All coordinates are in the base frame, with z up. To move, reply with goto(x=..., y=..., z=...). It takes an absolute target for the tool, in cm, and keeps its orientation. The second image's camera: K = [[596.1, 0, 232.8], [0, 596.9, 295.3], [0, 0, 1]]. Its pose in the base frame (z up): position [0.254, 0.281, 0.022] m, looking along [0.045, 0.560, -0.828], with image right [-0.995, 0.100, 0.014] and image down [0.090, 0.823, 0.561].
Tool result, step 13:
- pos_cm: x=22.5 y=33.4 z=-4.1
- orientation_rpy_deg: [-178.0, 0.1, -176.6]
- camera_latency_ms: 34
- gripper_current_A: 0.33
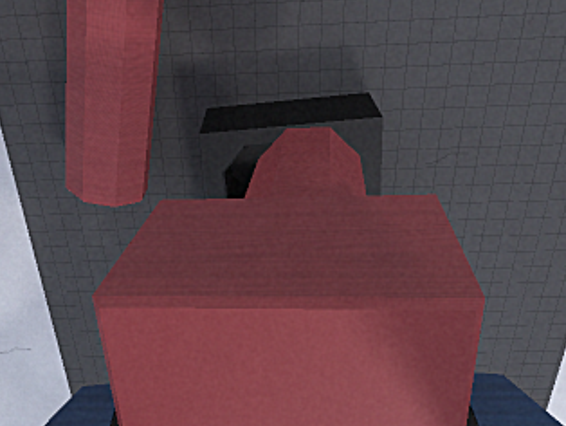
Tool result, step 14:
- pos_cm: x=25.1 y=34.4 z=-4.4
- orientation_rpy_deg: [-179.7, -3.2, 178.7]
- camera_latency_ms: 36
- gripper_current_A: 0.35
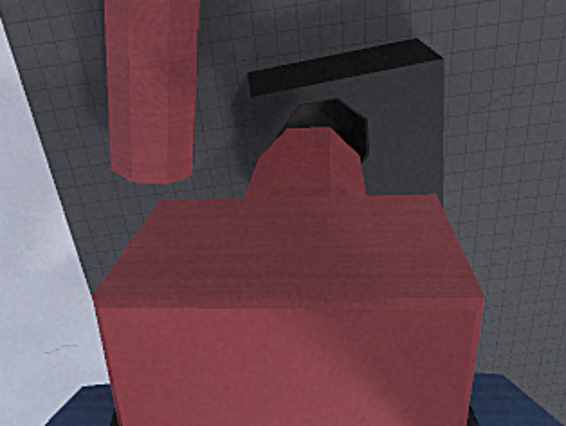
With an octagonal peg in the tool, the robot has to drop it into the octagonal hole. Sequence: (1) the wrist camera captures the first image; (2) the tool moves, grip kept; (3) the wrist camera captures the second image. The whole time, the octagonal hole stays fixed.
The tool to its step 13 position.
goto(x=22.5, y=33.4, z=-4.1)
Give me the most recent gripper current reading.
0.35 A
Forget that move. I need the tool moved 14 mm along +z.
goto(x=25.1, y=34.4, z=-3.0)
